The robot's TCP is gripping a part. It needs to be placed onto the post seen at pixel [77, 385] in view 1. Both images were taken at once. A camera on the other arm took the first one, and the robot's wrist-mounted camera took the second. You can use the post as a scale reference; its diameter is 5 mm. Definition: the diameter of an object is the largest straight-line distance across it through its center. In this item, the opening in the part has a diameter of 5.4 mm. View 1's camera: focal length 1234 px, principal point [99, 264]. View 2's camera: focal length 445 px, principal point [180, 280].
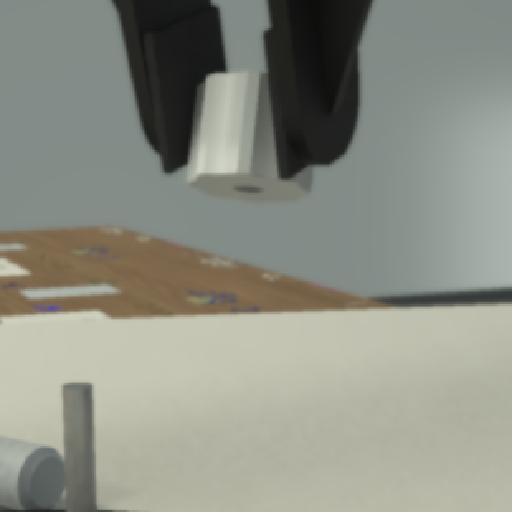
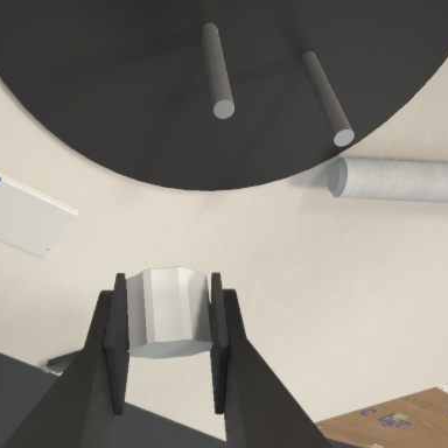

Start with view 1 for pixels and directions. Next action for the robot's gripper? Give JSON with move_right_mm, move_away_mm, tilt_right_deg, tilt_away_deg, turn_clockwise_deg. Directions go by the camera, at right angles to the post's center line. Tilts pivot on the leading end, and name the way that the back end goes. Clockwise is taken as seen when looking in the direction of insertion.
{"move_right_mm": -28.8, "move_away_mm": -15.0, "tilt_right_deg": -8, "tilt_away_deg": -16, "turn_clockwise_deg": 0}
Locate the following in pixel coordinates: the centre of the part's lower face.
[248, 189]
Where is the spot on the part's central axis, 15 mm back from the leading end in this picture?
[257, 103]
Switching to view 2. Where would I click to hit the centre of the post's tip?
[224, 109]
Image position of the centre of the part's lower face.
[166, 281]
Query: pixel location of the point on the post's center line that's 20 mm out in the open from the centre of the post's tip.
[233, 160]
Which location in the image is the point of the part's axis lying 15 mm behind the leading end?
[170, 340]
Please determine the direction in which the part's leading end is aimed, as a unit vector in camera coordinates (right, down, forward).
[-0.08, -0.93, 0.35]
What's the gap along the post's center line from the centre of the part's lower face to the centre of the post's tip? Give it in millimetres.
30 mm
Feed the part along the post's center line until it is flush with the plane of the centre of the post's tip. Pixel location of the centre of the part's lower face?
[163, 201]
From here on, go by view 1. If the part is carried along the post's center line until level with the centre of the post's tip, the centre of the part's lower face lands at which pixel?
[251, 363]
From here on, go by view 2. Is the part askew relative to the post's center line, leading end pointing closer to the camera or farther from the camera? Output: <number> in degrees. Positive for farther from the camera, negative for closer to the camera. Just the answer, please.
-18
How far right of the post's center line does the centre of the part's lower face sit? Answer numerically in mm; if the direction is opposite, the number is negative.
-18
